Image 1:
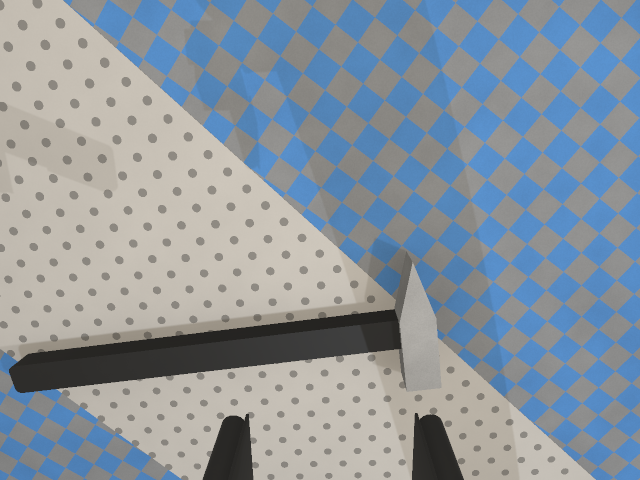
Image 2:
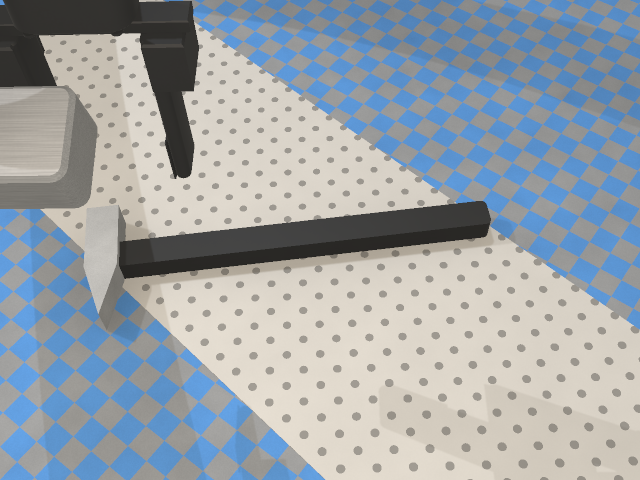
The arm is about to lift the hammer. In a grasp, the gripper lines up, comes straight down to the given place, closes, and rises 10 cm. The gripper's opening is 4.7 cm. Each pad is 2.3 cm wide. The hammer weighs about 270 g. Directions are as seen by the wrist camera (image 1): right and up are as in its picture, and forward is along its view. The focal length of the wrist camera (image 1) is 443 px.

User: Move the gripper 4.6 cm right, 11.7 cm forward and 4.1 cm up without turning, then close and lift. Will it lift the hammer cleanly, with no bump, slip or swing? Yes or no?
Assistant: No

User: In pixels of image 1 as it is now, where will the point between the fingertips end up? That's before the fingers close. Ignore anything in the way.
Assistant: (408, 274)

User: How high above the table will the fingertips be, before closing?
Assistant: 2.6 cm
